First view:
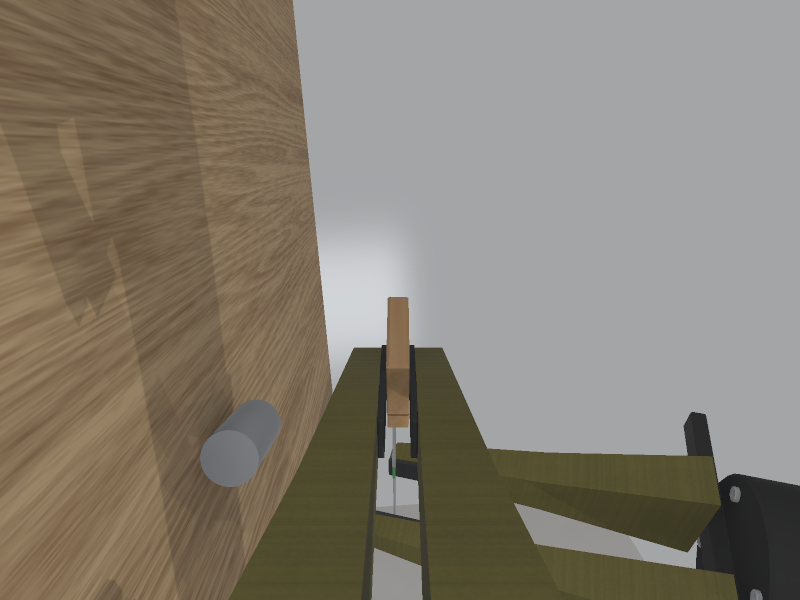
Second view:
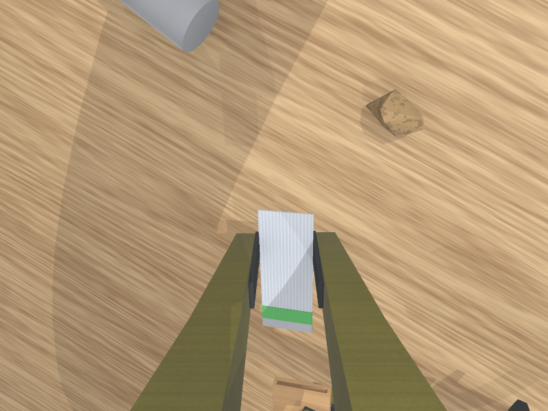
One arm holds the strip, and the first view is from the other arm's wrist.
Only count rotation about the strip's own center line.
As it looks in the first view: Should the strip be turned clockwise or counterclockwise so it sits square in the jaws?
Clockwise
